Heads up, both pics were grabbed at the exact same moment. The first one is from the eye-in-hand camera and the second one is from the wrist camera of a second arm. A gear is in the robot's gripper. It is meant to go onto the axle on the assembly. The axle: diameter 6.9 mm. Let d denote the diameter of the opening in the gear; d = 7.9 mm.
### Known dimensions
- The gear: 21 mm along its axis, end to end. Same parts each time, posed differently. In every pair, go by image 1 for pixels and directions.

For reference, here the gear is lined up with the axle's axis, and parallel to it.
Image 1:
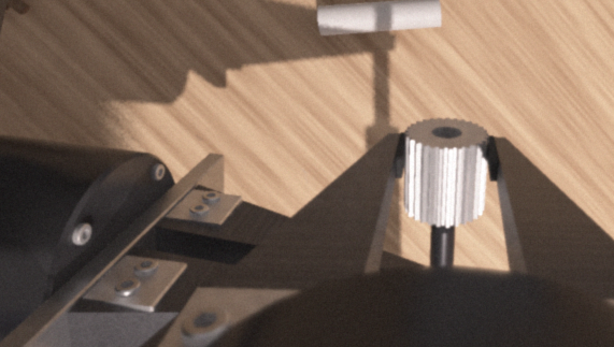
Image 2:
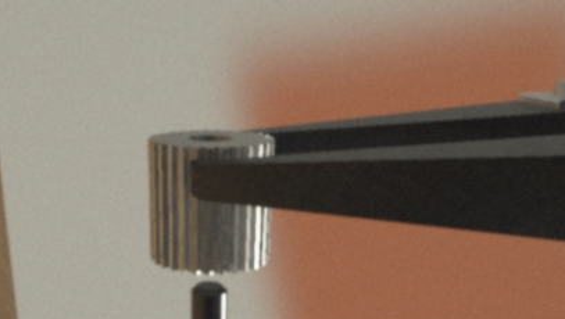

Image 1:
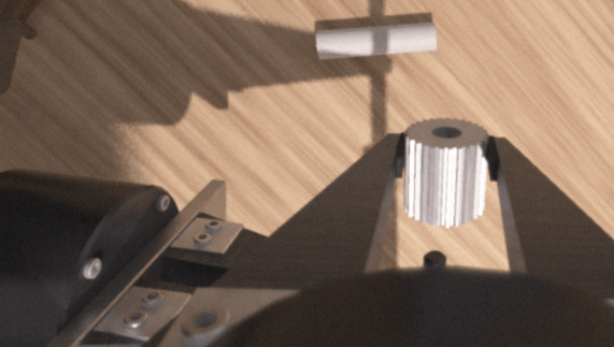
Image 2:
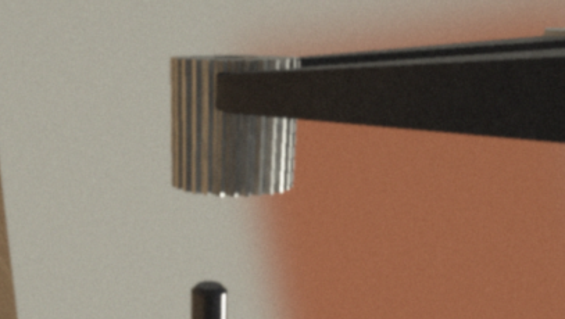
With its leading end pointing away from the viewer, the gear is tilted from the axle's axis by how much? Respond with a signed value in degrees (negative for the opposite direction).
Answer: 0.0
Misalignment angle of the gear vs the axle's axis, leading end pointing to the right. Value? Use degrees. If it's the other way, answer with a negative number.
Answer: 0.0
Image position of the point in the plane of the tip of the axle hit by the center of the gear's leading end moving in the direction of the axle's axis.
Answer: (441, 263)
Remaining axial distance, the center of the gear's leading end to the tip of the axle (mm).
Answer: 18.5 mm
